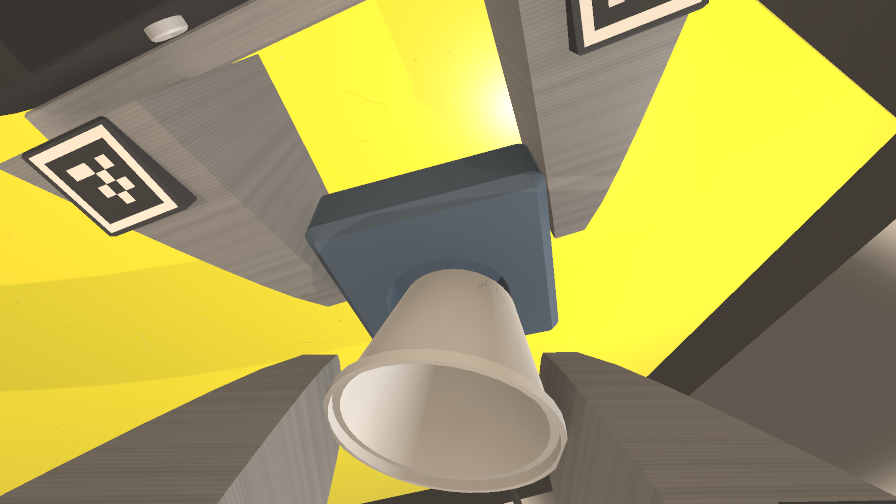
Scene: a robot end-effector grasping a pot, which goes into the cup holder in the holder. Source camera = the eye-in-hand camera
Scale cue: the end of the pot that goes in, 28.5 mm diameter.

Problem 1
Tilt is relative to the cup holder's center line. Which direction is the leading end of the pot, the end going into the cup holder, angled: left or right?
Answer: right
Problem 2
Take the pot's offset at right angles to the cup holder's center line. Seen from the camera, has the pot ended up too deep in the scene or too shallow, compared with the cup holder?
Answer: Too shallow
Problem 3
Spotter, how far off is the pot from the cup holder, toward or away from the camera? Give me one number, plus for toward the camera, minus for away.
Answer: +1.1 mm
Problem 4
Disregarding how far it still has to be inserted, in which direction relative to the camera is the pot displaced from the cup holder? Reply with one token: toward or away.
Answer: toward
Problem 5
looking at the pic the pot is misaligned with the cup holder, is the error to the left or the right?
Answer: to the right
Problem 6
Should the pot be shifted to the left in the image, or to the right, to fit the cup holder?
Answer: It should be shifted to the left.
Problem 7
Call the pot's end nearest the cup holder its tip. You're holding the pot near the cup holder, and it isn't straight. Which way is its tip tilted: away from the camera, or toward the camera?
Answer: away
